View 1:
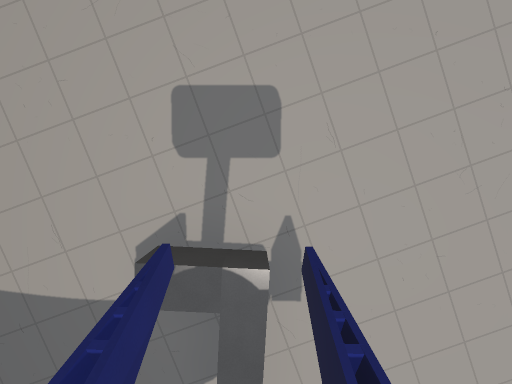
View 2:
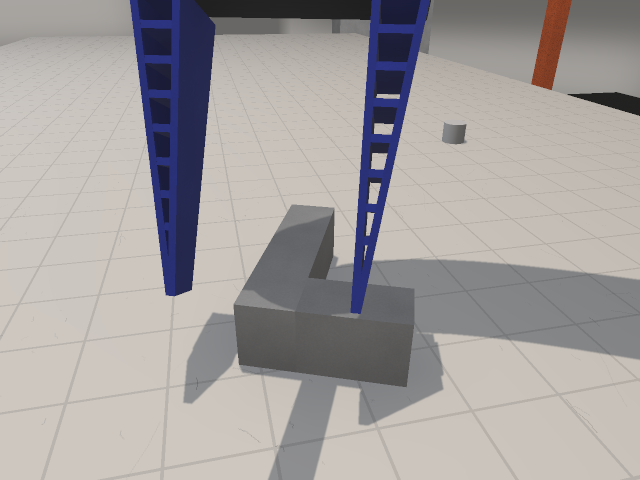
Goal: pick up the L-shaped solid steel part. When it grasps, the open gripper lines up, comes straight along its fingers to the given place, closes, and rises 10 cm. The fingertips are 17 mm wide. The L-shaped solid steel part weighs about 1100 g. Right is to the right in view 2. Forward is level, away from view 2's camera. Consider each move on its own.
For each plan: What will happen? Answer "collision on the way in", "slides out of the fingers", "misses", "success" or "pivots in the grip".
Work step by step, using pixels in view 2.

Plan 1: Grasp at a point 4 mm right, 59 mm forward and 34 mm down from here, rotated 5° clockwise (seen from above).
Open fingertips: (228, 281) and (349, 299)
Their height above the table: 11 mm
Way in: clear.
The fingers overlap it by 29 mm from their tips.
Width at the pads: 28 mm
Once gripped, the pads press on it head-on.
Weight: about 1100 g
Center of mass: (310, 290)
The pads can hold that.
Answer: success

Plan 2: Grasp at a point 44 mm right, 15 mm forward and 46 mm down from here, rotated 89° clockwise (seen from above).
Open fingertips: (365, 422) and (370, 320)
Their height above the table: -1 mm
Way in: a finger hits the table at (388, 317).
Answer: collision on the way in

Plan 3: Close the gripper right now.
Open fingertips: (183, 293) and (351, 308)
Their height above the table: 45 mm
Way in: clear.
Between the pads: nothing. They close 19 mm to the side of it.
Answer: misses

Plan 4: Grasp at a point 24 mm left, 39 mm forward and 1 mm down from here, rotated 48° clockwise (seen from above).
Open fingertips: (197, 227) and (256, 288)
Their height above the table: 44 mm
Way in: clear.
Between the pads: nothing. They close 7 mm short of it.
Answer: misses

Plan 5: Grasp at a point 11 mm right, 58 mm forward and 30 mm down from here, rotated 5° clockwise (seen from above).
Open fingertips: (239, 275) and (362, 292)
Their height above the table: 16 mm
Way in: clear.
The fingers overlap it by 24 mm from their tips.
Width at the pads: 27 mm
Once gripped, the pads press on it head-on.
Weight: about 1100 g
Center of mass: (310, 290)
The pads can hold that.
Answer: success
